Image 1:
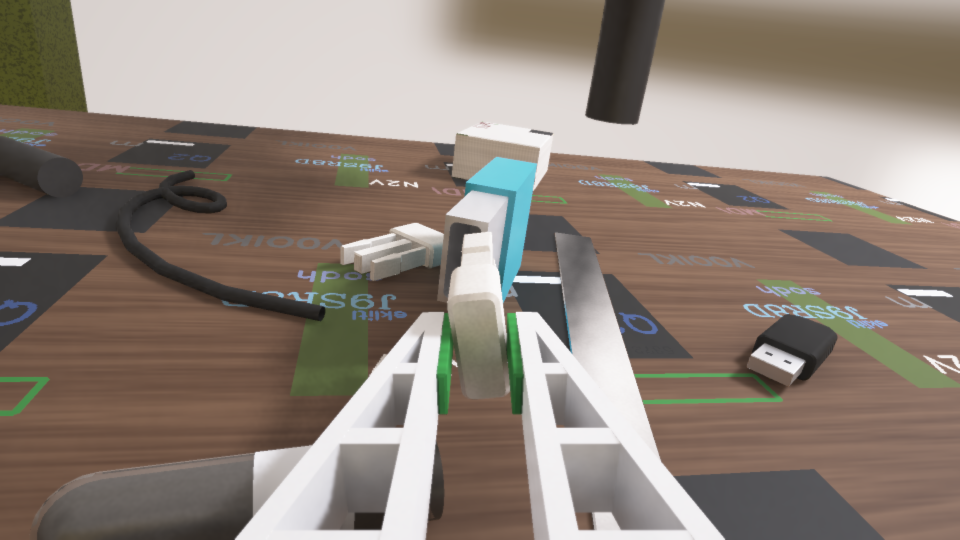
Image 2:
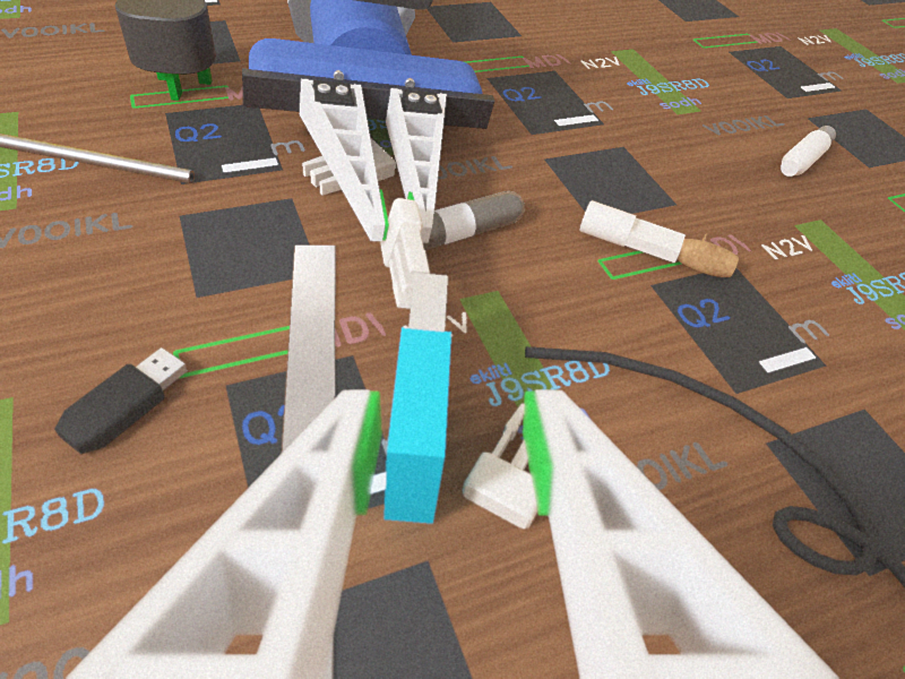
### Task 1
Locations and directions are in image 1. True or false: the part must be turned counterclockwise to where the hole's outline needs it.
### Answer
False
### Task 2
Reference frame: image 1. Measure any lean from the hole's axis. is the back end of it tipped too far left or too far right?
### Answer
right
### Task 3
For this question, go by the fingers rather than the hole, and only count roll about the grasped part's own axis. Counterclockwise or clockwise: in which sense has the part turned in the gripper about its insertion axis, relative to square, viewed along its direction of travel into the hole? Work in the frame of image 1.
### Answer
Counterclockwise
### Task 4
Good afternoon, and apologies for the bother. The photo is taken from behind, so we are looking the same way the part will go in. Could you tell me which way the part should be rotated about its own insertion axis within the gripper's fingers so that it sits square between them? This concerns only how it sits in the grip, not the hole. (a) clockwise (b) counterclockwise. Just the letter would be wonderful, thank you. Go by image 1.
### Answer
a
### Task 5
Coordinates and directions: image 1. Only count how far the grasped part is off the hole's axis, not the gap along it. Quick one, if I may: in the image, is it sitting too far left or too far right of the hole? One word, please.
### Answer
right
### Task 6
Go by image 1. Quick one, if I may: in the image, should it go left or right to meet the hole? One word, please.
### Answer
left
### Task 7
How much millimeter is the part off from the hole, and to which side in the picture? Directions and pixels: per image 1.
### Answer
6 mm to the right
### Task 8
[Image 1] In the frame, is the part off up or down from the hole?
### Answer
up
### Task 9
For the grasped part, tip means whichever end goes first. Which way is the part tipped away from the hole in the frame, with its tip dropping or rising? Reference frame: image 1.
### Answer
rising
